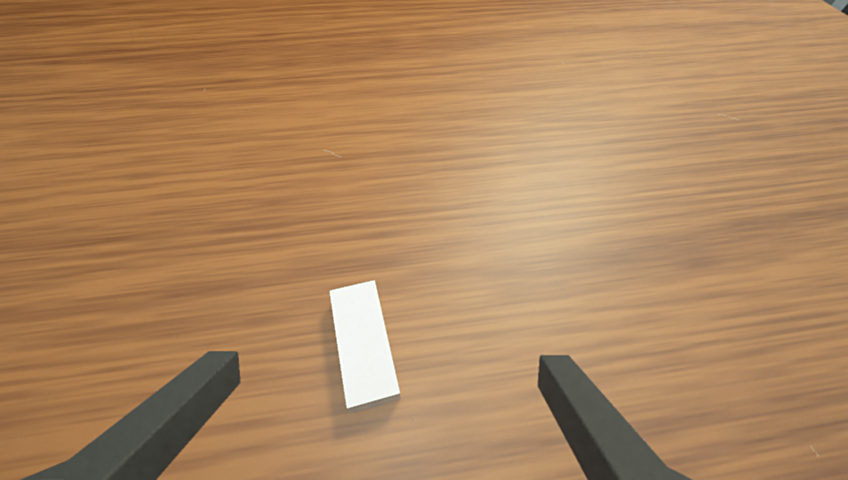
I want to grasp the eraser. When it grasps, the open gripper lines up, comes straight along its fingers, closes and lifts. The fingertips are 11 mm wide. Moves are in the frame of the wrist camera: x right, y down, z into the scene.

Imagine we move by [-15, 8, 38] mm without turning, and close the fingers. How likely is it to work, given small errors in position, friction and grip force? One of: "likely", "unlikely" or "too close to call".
too close to call

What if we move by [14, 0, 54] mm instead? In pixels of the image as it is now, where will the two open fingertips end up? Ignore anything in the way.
[327, 327] and [532, 330]

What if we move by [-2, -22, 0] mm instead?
[232, 298] and [531, 301]
